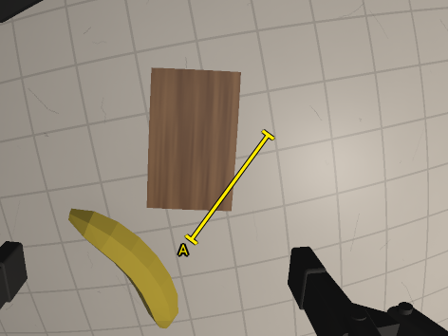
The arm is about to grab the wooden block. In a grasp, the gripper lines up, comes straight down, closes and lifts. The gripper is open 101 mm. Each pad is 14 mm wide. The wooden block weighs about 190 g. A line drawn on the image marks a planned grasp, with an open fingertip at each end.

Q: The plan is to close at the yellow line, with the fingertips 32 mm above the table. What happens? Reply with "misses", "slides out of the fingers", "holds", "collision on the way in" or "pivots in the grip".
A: slides out of the fingers
